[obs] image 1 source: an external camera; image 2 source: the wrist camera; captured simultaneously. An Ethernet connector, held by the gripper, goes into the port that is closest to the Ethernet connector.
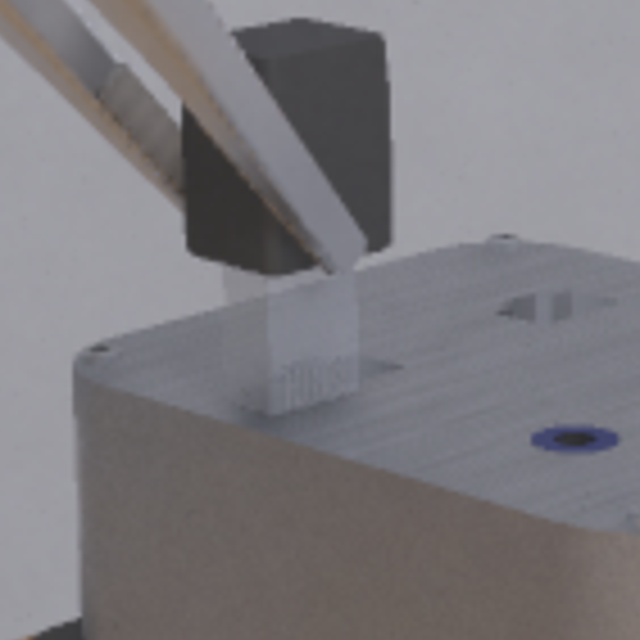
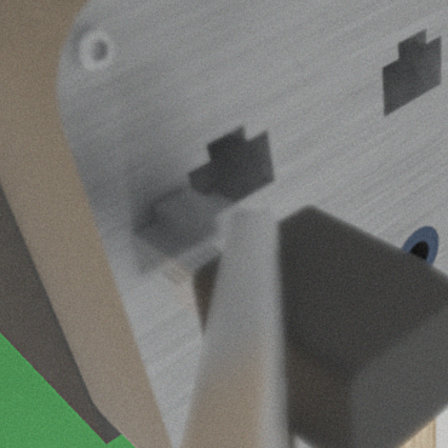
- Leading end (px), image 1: (293, 398)
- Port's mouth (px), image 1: (337, 372)
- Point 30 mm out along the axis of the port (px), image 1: (330, 84)
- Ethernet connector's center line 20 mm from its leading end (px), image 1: (288, 202)
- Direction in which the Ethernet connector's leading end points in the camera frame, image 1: [0.02, 0.99, 0.16]
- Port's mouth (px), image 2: (233, 177)
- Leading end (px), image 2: (179, 235)
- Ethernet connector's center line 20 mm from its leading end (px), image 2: (291, 306)
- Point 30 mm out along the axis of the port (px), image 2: (425, 274)
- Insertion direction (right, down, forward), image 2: [-0.65, -0.41, 0.64]
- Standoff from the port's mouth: 0.2 mm
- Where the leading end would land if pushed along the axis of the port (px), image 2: (178, 234)
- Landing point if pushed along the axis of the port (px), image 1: (293, 399)

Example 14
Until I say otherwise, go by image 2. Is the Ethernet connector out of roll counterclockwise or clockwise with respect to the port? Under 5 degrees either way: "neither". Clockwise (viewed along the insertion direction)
neither

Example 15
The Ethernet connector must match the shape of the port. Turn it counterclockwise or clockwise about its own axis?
Counterclockwise

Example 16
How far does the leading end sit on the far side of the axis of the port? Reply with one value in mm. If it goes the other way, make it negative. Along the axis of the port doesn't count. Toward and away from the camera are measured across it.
-3.2

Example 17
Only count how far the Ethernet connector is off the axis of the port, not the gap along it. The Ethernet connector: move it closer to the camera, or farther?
Farther

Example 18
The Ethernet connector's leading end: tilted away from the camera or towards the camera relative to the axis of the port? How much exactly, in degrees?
0 degrees

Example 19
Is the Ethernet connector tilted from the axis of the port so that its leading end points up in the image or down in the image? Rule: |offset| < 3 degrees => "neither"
neither

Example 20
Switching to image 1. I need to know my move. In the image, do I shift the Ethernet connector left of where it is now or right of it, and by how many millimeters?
Right of it, 4.4 mm

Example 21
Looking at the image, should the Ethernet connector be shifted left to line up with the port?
No
